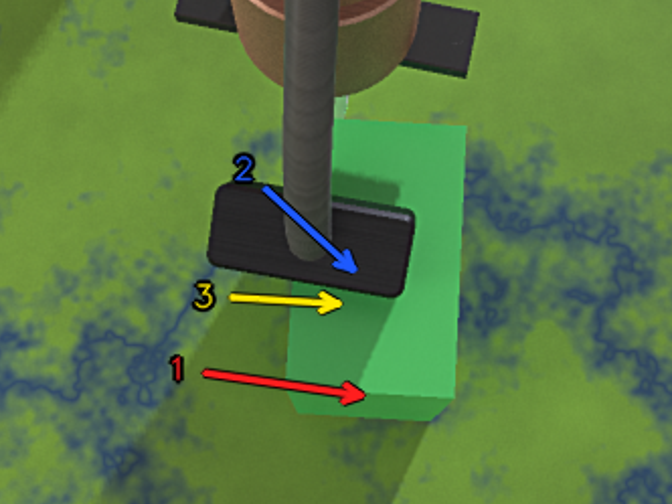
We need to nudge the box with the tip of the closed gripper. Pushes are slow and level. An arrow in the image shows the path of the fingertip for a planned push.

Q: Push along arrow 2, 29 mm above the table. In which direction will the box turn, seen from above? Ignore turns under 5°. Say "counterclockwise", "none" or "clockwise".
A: clockwise
